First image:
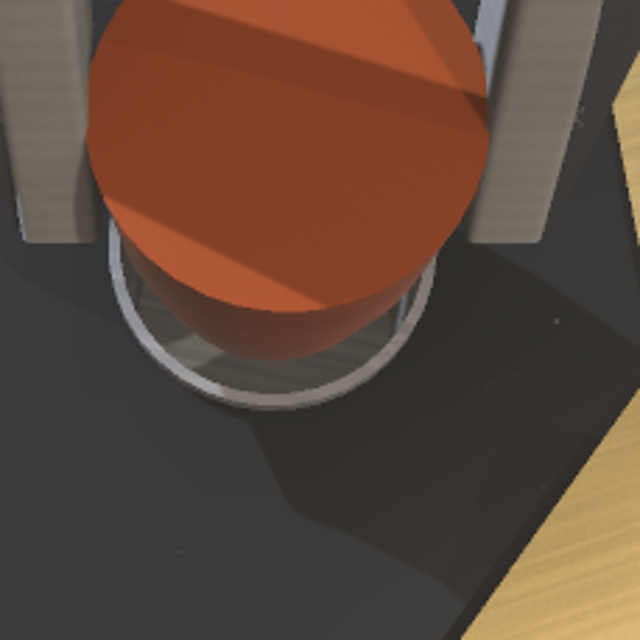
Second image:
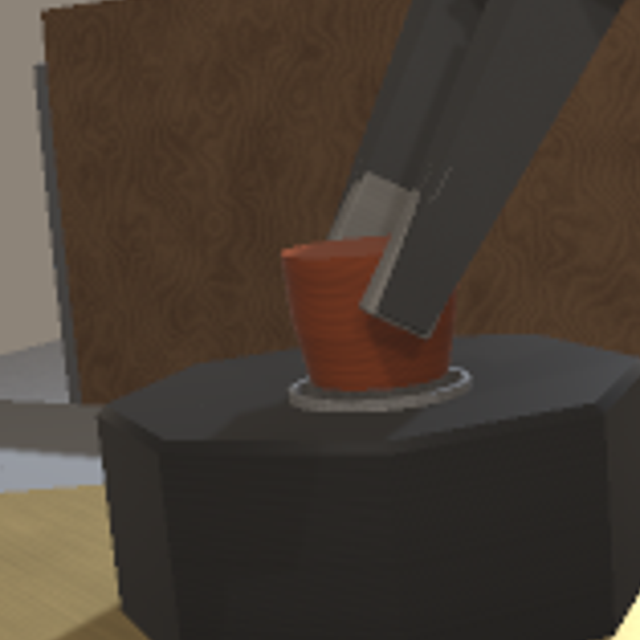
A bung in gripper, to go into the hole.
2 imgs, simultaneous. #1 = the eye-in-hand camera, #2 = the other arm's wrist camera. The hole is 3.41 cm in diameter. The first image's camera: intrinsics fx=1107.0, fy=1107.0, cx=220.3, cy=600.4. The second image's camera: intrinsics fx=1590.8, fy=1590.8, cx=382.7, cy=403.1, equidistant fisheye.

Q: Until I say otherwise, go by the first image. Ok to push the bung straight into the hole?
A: Yes. It's lined up and straight, so guide it straight in.
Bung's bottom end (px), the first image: (273, 237)
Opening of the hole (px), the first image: (272, 244)
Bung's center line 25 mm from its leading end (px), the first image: (286, 121)
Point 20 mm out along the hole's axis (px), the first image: (282, 158)
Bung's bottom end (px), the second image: (379, 376)
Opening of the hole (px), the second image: (379, 382)
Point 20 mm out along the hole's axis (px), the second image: (371, 283)
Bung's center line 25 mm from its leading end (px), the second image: (369, 252)
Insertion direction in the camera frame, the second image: [0.08, 0.98, 0.20]
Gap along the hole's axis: 1.3 mm
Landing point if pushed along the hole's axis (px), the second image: (380, 382)
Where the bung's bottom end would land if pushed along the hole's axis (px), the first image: (272, 242)
